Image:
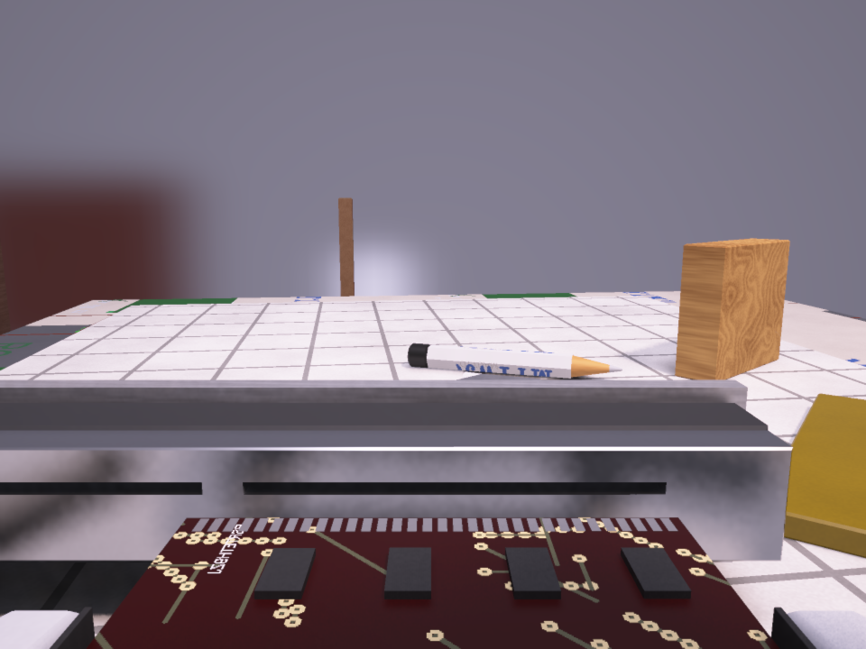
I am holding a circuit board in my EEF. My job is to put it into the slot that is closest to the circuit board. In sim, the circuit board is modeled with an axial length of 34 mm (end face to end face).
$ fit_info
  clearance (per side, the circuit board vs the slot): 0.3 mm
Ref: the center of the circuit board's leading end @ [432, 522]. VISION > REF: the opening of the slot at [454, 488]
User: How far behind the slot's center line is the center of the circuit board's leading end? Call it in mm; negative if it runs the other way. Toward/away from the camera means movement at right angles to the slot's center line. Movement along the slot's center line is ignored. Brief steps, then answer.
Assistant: Leading end at [432, 522], slot at [454, 488]
Gap along the axis ≈ 15.2 mm
Pushed straight in, it lands at [432, 477]
Its miss has a component of 11.9 px toward the viewer
Scale that way ≈ 5.94 px/mm
Offset = 11.9 / 5.94 = 2.0 mm
=> -2.0
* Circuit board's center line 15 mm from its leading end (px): [432, 584]
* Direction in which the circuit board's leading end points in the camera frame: [0.00, -0.18, 0.98]
